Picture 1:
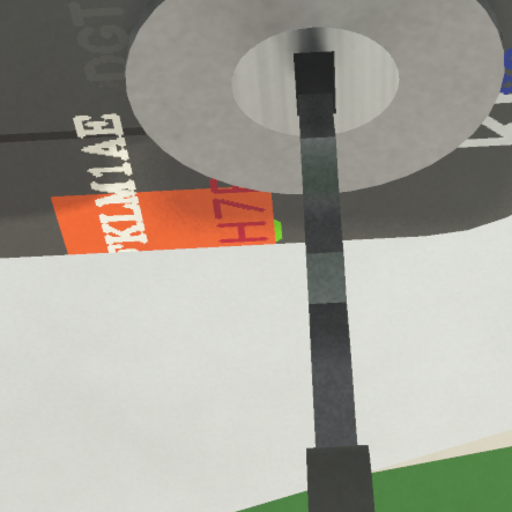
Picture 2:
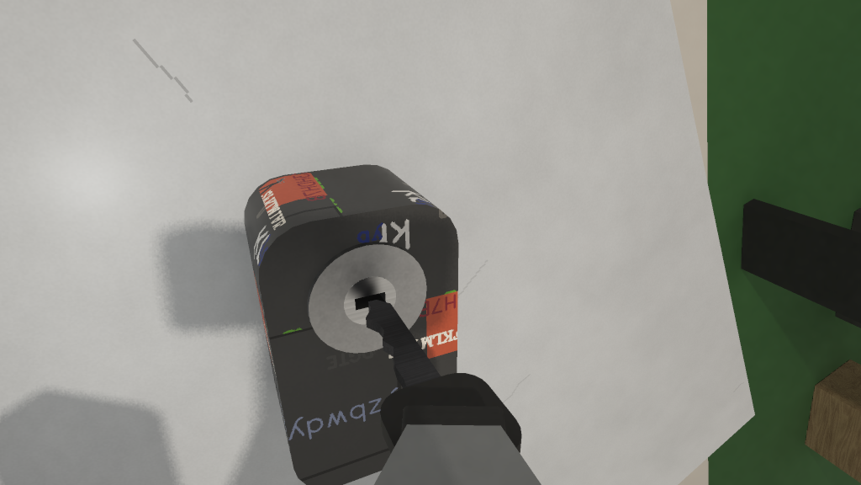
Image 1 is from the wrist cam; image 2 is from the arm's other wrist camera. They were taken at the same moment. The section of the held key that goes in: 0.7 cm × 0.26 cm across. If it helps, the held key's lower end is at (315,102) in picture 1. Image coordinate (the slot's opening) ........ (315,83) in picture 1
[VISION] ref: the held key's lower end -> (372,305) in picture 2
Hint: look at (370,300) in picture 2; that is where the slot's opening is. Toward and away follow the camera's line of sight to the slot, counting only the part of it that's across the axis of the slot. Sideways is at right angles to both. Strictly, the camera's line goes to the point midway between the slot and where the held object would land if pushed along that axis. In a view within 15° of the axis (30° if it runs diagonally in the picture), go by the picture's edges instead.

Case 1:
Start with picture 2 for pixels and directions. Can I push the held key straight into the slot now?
Yes. It's lined up and straight, so slide it straight in.
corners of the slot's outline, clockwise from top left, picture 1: (293,52), (334,50), (336,113), (297,115)
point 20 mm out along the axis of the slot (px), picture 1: (328,306)
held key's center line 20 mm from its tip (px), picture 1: (329,330)
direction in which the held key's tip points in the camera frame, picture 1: [-0.04, -0.78, 0.62]
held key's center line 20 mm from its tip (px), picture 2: (402,354)
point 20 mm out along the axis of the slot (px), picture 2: (400,348)
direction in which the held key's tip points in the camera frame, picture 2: [-0.40, -0.38, 0.83]
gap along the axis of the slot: 0.20 cm
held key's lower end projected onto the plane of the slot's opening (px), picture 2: (370,301)
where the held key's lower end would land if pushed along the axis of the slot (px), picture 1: (314,83)
